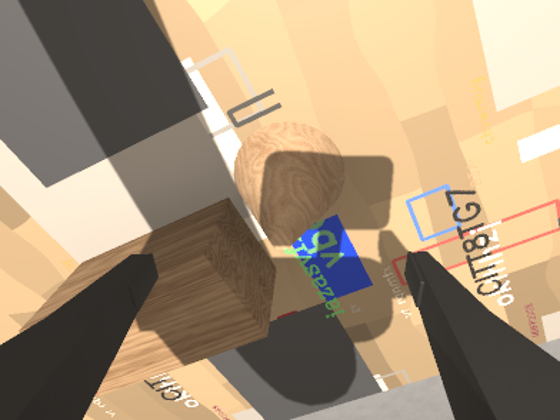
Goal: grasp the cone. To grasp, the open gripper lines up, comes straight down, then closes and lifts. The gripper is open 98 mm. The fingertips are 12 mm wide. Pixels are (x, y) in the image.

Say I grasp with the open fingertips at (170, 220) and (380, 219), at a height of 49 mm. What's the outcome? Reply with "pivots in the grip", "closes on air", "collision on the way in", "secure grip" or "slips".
secure grip
